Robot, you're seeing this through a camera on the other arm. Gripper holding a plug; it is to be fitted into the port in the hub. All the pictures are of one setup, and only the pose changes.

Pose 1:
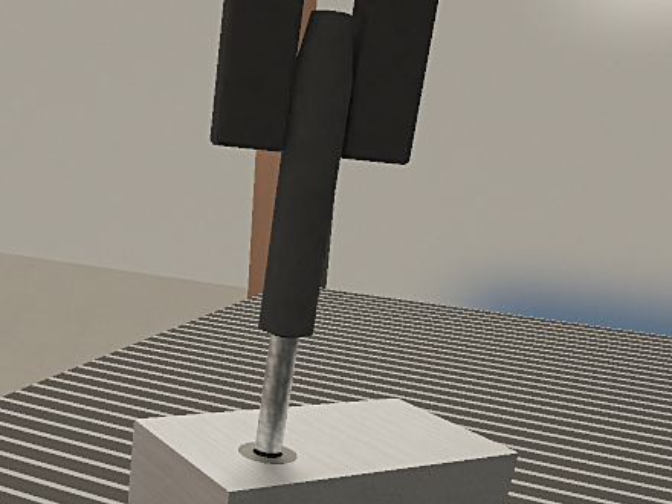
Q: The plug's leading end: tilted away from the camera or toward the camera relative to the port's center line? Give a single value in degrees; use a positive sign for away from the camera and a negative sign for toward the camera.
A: -0.1
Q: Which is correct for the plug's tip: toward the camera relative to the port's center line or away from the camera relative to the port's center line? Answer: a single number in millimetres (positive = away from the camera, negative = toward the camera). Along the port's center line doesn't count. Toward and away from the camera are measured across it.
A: 0.0
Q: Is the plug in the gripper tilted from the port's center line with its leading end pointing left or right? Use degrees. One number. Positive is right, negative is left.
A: -0.3
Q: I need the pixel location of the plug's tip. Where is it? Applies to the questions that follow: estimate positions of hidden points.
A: (267, 451)
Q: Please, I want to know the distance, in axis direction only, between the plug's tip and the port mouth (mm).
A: 0.2

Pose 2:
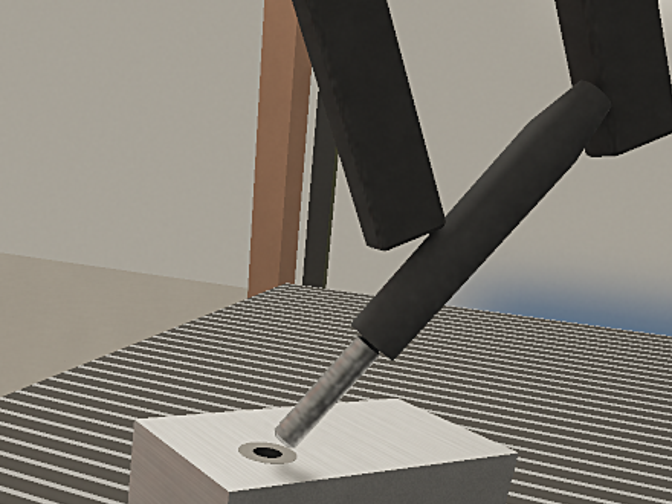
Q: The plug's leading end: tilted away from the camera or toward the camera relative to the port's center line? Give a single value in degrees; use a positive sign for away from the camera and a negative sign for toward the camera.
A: -5.5
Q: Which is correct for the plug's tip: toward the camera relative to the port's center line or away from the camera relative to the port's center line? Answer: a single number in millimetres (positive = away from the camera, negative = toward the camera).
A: -4.2
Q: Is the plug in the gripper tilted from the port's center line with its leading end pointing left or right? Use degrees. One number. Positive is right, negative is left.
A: -33.0
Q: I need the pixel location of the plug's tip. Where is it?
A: (282, 441)
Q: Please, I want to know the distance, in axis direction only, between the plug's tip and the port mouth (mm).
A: 3.6

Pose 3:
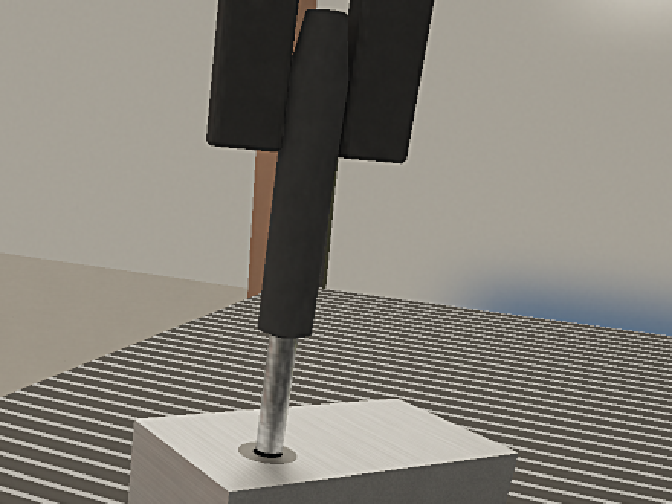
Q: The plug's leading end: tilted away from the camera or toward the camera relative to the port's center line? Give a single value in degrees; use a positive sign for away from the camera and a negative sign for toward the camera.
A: 0.7
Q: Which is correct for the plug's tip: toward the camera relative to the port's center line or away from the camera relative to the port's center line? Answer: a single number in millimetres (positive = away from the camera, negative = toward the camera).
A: 0.0
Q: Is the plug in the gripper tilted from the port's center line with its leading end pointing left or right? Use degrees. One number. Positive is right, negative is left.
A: 0.4
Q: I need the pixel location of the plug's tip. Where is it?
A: (268, 452)
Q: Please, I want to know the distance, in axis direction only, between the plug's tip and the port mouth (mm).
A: 0.2

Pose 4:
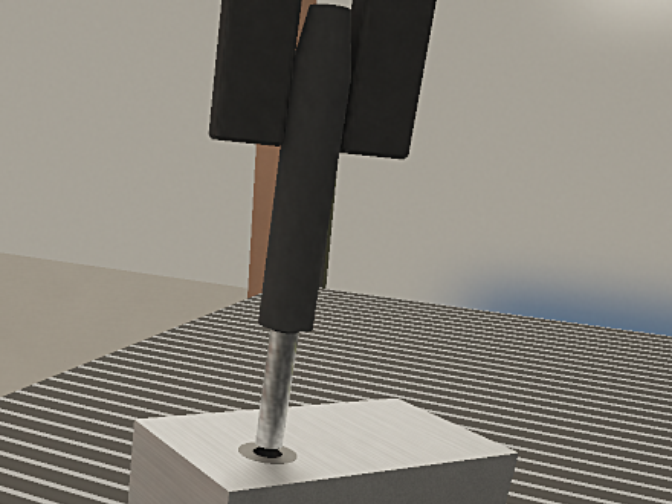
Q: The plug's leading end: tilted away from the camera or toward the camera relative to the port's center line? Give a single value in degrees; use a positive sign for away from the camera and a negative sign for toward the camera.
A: 0.0
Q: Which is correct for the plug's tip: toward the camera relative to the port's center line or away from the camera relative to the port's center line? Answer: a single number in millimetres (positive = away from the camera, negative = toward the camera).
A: 0.0
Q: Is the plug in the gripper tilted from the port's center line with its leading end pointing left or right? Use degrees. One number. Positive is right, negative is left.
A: 0.0
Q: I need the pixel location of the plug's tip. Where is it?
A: (268, 447)
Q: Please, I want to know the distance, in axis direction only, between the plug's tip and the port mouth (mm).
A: 0.8
